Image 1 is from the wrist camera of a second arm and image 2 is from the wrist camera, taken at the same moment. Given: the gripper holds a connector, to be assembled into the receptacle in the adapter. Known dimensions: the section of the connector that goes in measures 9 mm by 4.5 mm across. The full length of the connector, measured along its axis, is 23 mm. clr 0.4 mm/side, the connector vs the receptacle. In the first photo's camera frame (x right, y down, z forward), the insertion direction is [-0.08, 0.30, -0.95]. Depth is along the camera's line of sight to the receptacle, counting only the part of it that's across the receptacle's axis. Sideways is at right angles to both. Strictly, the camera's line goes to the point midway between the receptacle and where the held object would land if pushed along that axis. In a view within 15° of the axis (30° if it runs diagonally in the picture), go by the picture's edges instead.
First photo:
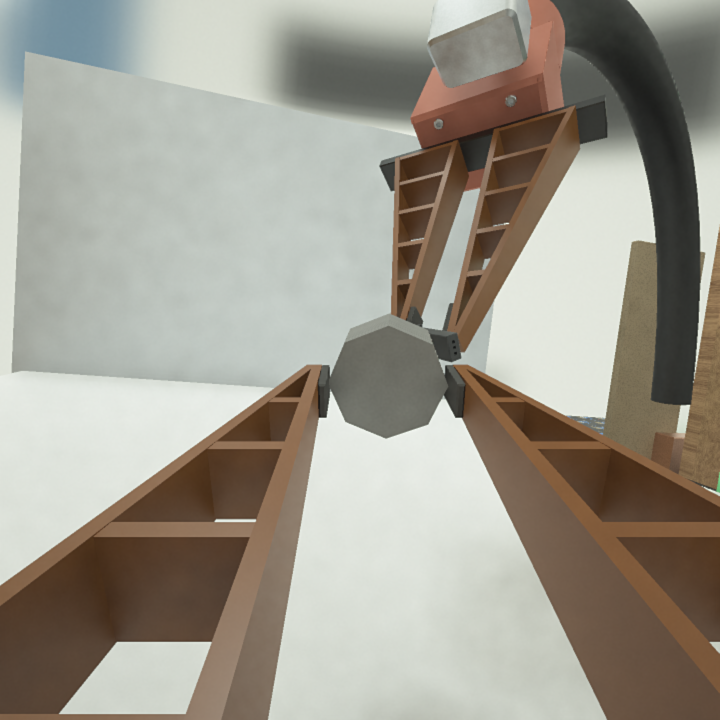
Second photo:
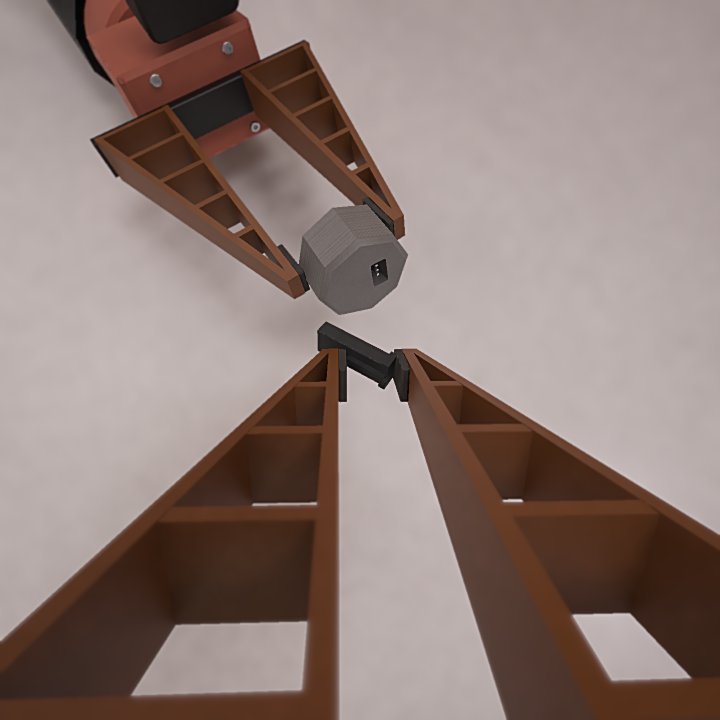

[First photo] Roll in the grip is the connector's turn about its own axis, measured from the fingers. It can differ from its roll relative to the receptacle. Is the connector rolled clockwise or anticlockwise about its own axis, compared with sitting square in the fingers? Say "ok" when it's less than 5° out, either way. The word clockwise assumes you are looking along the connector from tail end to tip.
ok

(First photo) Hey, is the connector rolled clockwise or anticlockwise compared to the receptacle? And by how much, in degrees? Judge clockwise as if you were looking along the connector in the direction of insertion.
Clockwise, 13°

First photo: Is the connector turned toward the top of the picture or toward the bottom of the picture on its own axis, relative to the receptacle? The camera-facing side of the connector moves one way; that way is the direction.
Down

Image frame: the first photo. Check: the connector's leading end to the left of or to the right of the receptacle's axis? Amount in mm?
Right, 26 mm

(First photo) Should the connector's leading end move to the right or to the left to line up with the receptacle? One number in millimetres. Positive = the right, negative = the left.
-26

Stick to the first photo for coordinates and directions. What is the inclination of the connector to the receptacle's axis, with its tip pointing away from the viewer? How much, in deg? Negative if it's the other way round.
-1

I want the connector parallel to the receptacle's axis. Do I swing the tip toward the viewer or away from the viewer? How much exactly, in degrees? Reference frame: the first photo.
Away, 1°

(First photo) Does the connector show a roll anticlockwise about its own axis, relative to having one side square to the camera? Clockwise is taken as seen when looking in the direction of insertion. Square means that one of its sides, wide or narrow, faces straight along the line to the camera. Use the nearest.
No

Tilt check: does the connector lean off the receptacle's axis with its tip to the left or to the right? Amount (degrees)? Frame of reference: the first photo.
Right, 30°

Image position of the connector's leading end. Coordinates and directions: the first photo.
x=454, y=347

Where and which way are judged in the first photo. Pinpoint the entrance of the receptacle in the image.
x=372, y=363

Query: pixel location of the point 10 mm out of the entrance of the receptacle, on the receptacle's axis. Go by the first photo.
x=373, y=354

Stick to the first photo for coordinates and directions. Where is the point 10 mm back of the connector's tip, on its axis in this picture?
x=436, y=343

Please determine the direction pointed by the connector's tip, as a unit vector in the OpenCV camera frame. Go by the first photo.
[0.43, 0.16, -0.89]

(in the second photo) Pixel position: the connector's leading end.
x=321, y=335

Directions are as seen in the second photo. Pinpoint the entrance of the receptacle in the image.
x=379, y=272

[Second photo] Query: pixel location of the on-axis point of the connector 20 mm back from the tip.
x=382, y=368

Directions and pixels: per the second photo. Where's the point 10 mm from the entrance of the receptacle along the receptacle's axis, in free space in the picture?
x=396, y=293

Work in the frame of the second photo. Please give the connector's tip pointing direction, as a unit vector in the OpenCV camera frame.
[-0.85, -0.45, 0.28]

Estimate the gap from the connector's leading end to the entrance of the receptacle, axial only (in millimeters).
13 mm

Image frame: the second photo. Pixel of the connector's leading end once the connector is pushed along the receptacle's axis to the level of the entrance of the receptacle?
x=303, y=306

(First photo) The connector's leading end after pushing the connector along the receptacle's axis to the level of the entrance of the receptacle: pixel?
x=460, y=359
